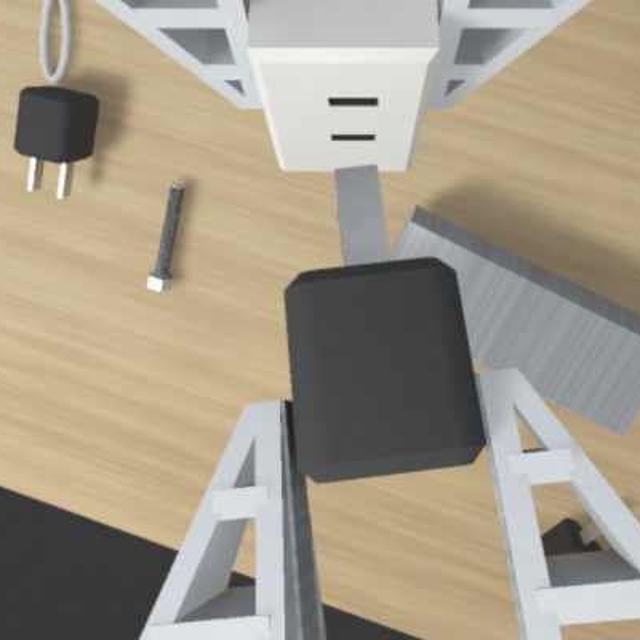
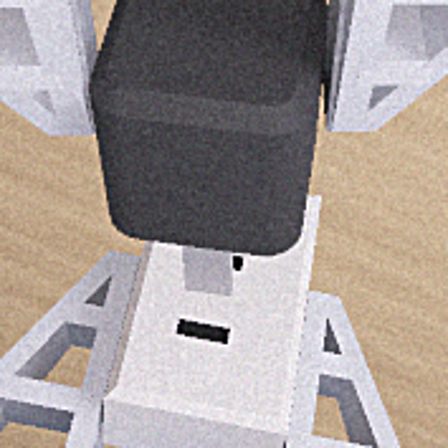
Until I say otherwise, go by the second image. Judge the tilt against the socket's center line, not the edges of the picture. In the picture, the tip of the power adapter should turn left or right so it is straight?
left
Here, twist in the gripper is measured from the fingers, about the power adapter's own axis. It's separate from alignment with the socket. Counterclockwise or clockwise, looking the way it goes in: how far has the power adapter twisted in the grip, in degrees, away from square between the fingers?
clockwise, 10 degrees
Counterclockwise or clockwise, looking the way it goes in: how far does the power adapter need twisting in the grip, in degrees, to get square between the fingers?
counterclockwise, 10 degrees
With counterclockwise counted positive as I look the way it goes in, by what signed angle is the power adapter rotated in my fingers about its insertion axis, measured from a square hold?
-10°
